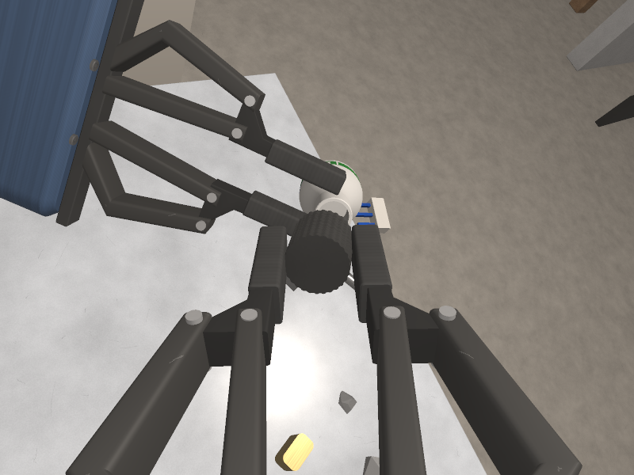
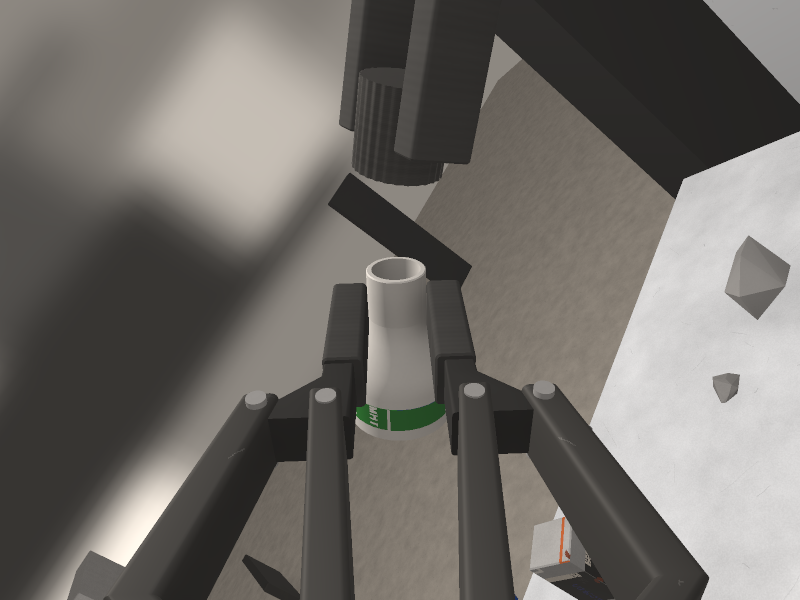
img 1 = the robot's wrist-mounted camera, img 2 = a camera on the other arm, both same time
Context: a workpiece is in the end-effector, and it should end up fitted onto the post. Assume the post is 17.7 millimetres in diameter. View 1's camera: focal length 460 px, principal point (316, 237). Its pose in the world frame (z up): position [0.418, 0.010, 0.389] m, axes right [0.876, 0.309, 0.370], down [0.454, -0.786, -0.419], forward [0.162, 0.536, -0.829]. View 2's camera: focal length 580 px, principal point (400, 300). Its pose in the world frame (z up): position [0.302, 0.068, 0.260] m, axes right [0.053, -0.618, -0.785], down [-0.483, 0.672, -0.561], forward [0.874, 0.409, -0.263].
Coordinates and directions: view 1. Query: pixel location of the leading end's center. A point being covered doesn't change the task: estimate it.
(323, 237)
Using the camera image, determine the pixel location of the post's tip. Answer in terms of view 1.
(333, 216)
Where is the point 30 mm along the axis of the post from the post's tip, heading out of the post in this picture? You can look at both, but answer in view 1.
(335, 238)
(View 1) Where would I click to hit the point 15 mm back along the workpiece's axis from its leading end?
(319, 255)
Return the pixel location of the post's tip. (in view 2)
(395, 268)
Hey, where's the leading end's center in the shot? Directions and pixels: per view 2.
(397, 168)
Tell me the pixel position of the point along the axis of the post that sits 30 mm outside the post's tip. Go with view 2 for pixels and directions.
(392, 167)
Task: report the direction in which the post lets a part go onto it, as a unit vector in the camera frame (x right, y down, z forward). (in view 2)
[0.03, 0.88, 0.48]
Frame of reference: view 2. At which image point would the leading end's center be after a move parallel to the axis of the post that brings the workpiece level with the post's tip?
(400, 276)
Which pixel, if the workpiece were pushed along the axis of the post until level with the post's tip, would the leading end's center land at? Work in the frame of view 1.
(322, 214)
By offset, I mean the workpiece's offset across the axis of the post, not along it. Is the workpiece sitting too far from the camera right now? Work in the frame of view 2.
No
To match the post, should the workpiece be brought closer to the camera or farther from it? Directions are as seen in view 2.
Farther
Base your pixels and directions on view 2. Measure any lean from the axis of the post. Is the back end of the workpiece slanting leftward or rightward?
It slants rightward.
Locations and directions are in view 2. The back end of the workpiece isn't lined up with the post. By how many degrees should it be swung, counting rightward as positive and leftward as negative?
-9°
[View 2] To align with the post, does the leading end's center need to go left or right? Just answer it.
Left
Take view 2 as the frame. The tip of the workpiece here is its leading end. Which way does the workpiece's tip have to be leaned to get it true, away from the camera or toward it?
Toward
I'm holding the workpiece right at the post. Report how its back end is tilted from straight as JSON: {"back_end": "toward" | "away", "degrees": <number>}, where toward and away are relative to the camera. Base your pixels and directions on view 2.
{"back_end": "toward", "degrees": 3}
